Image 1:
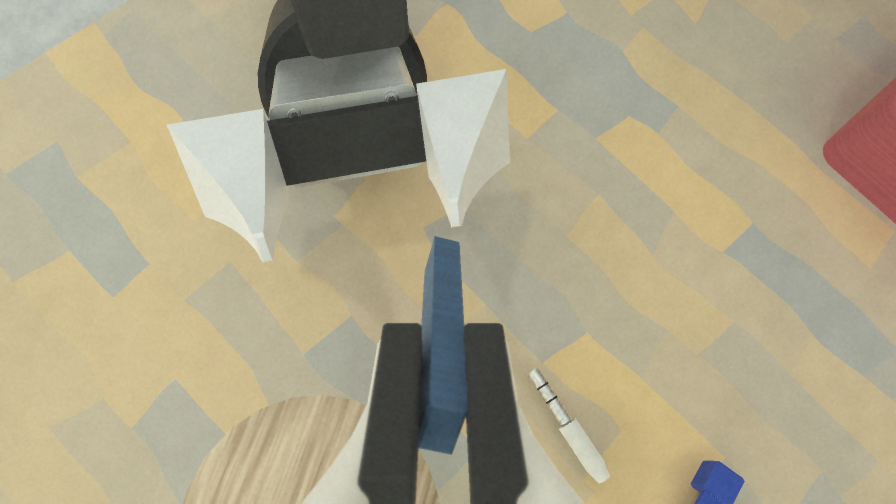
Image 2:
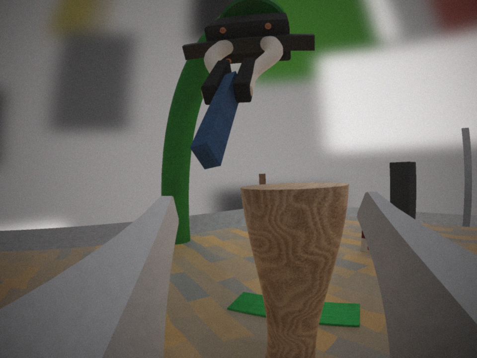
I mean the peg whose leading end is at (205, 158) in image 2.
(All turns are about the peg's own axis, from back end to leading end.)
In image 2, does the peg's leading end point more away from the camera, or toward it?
Toward
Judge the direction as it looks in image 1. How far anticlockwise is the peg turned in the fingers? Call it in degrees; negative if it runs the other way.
-15
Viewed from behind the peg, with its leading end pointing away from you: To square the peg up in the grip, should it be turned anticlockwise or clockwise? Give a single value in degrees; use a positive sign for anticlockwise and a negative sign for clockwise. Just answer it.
15
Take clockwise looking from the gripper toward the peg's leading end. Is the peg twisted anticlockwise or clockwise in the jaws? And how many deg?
15° clockwise
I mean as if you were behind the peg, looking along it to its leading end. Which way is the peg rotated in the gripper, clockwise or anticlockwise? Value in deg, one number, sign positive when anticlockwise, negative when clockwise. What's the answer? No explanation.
-15
